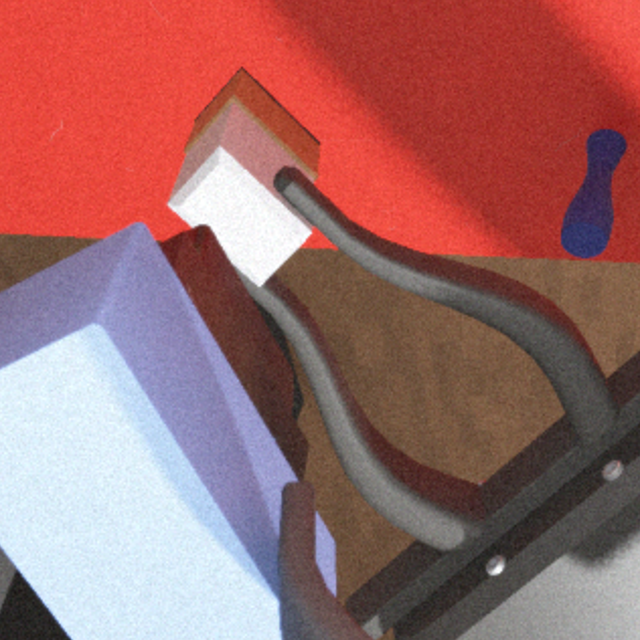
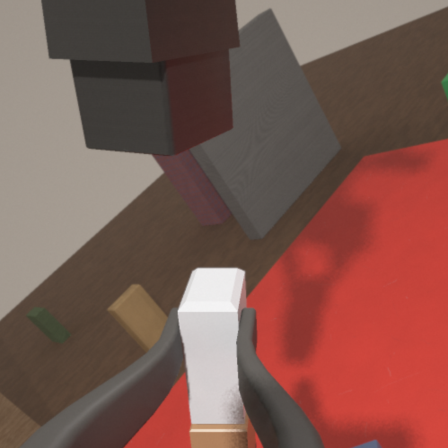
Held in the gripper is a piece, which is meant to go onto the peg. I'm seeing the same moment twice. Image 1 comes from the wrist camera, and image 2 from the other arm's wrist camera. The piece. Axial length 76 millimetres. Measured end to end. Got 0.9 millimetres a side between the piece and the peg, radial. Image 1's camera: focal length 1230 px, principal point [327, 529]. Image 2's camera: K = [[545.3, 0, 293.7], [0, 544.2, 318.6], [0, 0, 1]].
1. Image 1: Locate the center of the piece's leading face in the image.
[195, 330]
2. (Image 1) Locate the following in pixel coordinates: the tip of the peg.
[239, 221]
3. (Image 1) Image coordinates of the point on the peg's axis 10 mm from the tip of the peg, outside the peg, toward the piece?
[236, 237]
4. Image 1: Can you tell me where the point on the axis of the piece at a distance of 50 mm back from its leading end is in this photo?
[161, 466]
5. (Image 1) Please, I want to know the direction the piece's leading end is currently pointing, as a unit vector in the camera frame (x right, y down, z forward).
[0.00, -0.52, 0.86]
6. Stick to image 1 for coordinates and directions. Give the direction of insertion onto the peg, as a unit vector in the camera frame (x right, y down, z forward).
[0.00, -0.52, 0.86]
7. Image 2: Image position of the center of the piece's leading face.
[164, 137]
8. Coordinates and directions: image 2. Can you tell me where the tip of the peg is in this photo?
[212, 283]
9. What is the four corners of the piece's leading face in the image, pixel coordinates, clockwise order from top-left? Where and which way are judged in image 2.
[83, 148], [158, 122], [235, 127], [173, 157]
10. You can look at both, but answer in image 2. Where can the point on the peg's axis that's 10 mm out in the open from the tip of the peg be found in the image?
[210, 251]
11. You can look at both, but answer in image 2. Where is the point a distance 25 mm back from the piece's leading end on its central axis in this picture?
[151, 21]
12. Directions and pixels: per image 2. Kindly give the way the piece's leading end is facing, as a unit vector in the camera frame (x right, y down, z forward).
[0.00, 0.86, 0.51]
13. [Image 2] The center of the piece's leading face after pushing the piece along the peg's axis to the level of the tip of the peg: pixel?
[182, 285]
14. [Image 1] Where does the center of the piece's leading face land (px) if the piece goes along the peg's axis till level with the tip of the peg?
[213, 254]
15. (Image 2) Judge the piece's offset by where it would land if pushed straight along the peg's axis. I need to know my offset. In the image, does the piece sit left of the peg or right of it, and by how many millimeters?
Left of it, 9 mm
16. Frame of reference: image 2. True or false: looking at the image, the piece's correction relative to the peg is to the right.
True
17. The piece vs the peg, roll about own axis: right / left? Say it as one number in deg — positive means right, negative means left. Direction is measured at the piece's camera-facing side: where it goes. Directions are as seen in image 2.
-19
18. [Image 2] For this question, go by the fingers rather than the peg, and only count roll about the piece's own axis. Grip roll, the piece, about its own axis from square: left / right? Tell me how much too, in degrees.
Right, 27°
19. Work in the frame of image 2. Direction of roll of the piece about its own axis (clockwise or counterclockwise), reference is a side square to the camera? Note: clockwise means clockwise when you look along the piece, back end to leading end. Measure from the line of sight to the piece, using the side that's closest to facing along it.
Clockwise
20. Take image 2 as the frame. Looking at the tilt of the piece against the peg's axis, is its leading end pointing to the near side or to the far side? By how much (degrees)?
0°
